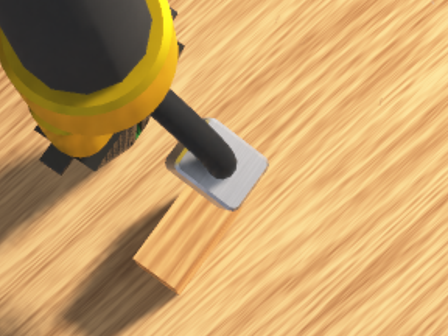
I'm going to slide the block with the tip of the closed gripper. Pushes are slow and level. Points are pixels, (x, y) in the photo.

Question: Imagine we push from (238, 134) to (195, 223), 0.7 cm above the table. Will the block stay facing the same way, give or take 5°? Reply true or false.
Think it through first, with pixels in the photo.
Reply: In the photo, it goes mostly down.
The center of mass is at (188, 233).
The push's line passes through the center of mass.
Pushing down, through the center of mass, slides it with almost no turn.
Answer: true
